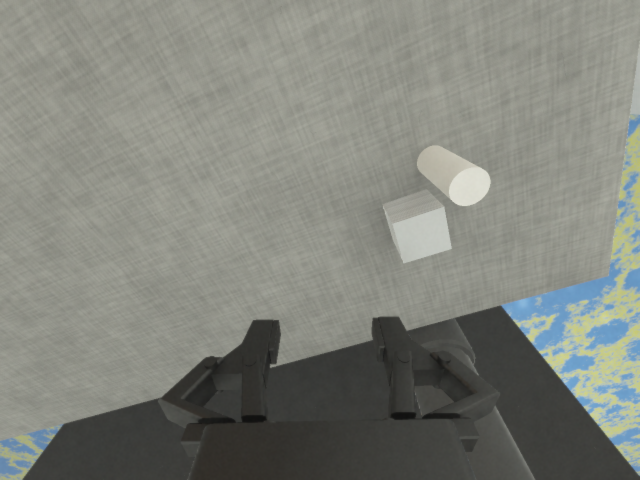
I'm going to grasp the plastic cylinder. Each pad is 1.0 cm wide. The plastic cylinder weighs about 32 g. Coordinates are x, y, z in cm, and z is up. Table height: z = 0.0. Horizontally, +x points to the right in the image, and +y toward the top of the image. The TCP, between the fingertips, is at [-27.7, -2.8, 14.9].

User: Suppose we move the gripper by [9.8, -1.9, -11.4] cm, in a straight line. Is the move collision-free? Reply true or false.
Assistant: false

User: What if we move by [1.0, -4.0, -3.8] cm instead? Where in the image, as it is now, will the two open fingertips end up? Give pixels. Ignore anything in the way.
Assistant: [306, 325] and [371, 324]

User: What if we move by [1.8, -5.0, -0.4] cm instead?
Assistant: [319, 385] and [394, 383]

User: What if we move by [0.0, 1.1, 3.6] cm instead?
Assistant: [264, 387] and [393, 384]

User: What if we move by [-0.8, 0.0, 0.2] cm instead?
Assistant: [261, 331] and [354, 328]

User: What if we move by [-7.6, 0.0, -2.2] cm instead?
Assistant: [142, 294] and [221, 292]

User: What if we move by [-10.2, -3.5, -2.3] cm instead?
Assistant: [115, 340] and [186, 338]

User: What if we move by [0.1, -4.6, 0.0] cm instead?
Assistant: [287, 388] and [364, 386]

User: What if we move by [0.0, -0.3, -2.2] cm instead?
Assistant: [285, 300] and [364, 298]
